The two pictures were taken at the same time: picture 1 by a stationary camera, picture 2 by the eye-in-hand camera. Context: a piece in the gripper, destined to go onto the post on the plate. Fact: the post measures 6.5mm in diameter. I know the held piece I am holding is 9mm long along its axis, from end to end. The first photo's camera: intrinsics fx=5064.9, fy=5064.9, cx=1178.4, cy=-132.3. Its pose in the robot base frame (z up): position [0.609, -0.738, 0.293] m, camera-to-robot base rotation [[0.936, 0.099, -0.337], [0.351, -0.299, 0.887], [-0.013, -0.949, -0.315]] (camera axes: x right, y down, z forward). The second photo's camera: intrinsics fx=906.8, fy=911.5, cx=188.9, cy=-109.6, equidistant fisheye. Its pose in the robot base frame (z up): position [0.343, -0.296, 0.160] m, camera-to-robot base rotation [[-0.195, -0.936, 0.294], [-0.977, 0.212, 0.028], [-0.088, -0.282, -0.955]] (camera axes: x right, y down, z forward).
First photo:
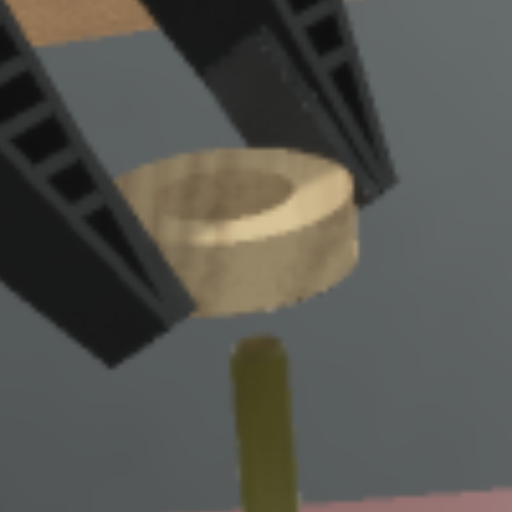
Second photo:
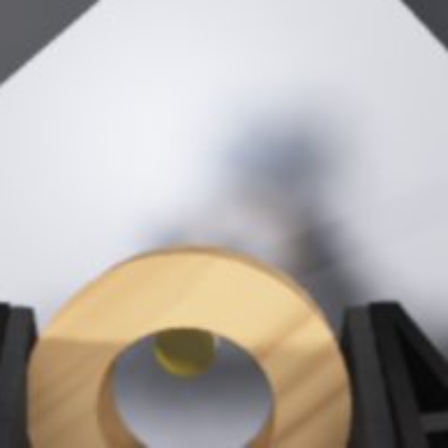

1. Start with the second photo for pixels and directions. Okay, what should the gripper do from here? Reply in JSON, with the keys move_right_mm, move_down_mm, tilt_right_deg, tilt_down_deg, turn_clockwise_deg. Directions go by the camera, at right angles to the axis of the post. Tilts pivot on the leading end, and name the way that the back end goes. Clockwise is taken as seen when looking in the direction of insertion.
{"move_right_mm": -1.7, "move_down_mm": -1.7, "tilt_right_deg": 0, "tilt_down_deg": 0, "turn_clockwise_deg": 0}
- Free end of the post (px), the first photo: (258, 343)
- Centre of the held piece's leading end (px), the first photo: (230, 266)
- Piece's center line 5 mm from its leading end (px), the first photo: (226, 225)
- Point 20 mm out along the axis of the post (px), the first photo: (245, 179)
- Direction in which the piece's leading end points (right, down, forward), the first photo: [0.02, 0.95, 0.32]
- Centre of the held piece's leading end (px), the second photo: (193, 386)
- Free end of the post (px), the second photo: (184, 348)
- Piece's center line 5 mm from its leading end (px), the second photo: (188, 400)
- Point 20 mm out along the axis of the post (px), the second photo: (162, 396)
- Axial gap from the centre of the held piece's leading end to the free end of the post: 9.7 mm
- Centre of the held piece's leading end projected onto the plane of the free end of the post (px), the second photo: (201, 364)
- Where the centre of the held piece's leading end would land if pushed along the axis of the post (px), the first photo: (236, 346)
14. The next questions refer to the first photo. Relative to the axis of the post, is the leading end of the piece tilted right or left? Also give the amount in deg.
0.4° right
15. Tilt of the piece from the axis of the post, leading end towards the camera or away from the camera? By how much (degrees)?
0.1° away
